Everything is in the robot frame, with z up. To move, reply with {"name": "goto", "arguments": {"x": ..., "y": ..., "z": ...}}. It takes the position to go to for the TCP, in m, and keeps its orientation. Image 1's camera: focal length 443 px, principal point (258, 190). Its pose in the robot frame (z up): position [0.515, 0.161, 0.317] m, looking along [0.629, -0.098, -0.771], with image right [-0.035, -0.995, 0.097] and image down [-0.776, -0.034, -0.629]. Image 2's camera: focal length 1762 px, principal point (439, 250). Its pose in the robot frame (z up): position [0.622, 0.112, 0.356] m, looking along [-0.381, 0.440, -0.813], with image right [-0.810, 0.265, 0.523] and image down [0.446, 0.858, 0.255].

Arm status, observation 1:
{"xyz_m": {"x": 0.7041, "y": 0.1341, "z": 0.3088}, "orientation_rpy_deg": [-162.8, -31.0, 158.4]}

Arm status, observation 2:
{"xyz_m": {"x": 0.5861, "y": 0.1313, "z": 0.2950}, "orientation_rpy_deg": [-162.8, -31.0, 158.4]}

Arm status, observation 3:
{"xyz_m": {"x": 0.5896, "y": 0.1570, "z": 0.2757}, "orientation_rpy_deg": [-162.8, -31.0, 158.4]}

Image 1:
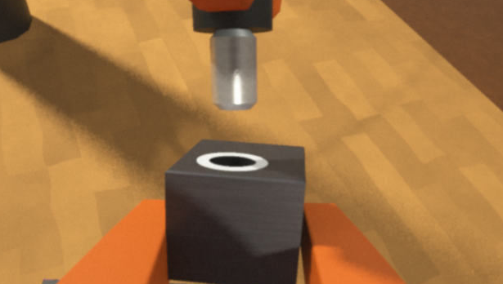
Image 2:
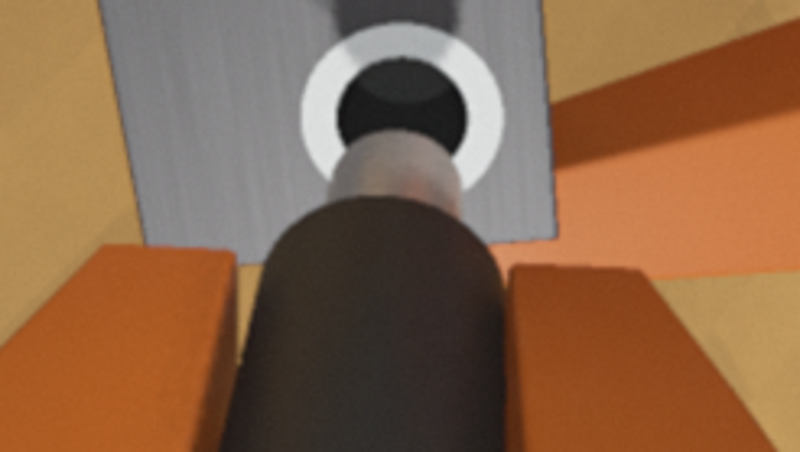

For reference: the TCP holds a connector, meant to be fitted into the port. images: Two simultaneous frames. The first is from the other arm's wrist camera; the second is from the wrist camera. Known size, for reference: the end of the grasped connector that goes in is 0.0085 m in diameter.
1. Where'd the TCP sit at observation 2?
{"x": 0.5861, "y": 0.1313, "z": 0.2950}
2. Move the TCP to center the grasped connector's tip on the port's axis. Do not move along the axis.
{"name": "goto", "arguments": {"x": 0.5895, "y": 0.1571, "z": 0.2757}}
